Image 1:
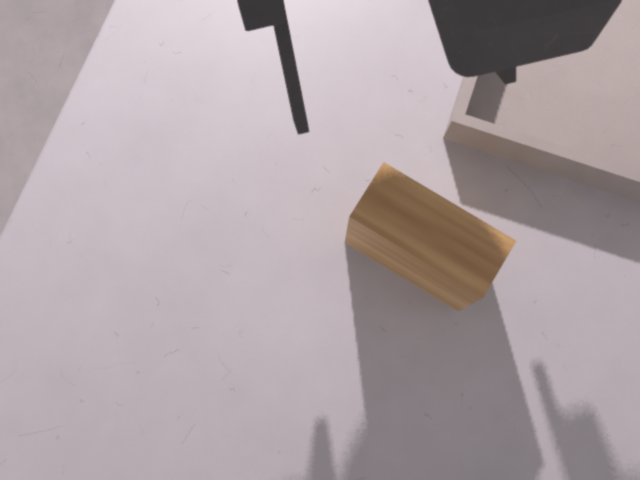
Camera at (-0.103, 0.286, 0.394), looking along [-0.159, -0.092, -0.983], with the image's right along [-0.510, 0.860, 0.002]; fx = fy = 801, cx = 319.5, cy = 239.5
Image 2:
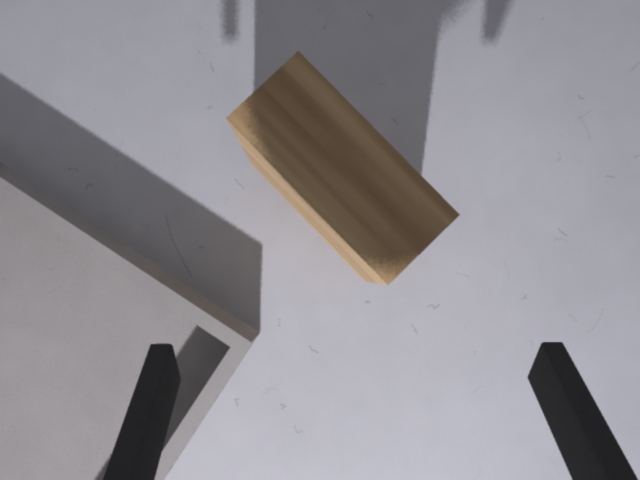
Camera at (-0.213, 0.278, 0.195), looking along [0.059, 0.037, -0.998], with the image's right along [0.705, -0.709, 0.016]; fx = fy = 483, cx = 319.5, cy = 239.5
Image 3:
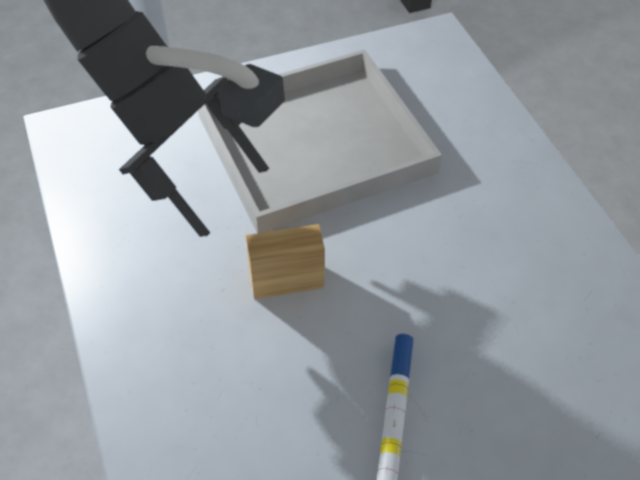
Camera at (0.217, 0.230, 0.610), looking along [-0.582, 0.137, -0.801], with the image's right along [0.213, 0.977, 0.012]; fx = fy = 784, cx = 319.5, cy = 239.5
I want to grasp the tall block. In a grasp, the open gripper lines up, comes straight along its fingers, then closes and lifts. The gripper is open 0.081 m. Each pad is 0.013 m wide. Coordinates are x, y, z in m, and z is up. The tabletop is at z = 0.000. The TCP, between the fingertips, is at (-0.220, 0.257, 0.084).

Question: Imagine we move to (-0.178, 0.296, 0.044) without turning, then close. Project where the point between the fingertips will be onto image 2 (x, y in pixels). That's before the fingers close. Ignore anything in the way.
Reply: (350, 153)

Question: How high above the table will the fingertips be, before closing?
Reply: 0.044 m

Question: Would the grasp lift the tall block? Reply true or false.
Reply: true
